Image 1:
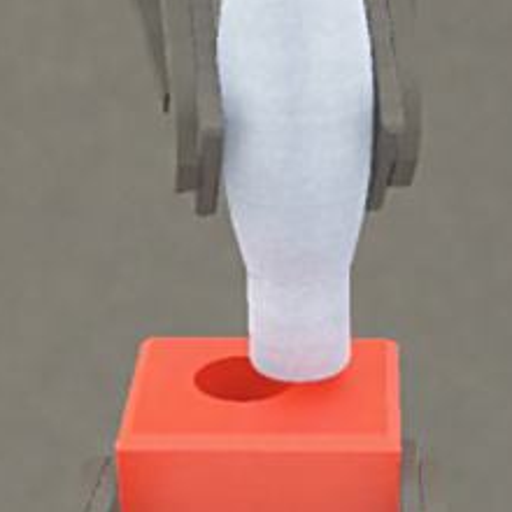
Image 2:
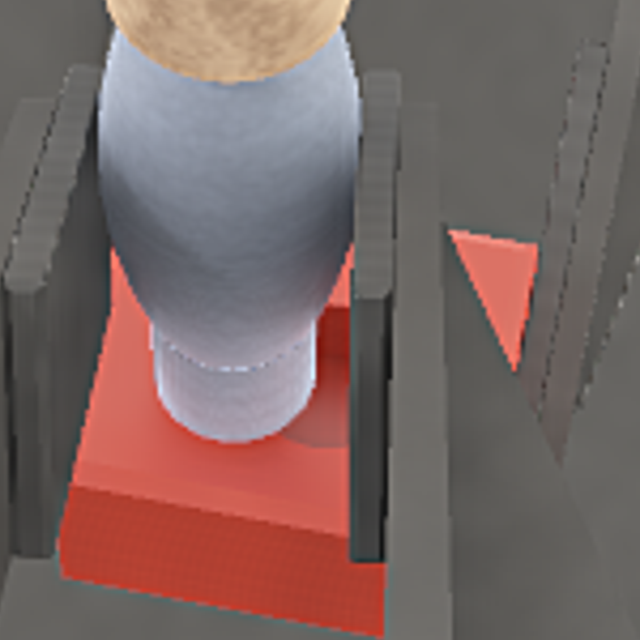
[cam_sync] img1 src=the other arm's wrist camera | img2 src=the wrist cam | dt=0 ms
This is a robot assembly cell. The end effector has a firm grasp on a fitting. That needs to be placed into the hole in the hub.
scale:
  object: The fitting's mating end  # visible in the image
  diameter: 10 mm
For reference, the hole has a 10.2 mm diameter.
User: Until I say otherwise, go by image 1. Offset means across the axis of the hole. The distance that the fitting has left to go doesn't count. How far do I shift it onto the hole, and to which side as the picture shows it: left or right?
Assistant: 5.6 mm to the left
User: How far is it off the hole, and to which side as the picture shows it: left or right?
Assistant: 5.6 mm to the right
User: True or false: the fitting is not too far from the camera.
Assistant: False
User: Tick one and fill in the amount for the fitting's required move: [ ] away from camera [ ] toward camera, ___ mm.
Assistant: Toward camera, 1.3 mm
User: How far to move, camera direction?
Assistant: 1.3 mm toward the camera.
